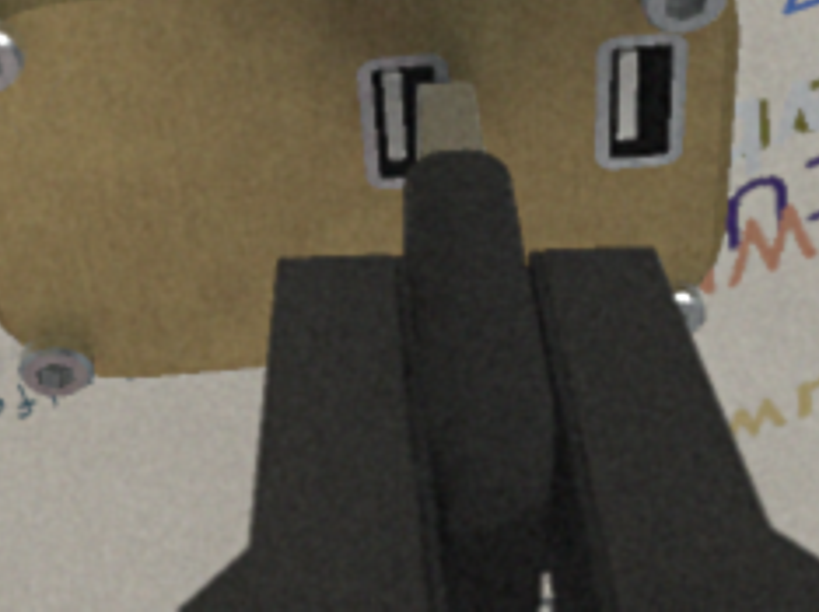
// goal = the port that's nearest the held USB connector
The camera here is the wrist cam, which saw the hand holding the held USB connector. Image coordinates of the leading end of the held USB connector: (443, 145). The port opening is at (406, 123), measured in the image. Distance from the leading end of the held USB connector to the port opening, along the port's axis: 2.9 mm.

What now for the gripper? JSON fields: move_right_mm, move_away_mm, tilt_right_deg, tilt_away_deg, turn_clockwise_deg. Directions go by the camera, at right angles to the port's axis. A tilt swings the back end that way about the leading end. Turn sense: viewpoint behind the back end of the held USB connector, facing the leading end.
{"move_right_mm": -2.8, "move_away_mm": 0.0, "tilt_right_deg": 1, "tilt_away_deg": 11, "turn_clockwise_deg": -4}
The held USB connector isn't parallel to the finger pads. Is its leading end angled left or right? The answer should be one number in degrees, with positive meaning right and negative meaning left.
1.6
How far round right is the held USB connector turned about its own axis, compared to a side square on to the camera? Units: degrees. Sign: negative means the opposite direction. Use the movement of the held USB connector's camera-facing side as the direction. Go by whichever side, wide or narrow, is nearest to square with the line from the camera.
7.1
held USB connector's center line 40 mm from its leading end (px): (492, 532)
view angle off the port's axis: 45.0 degrees
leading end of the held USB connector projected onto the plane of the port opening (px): (440, 119)
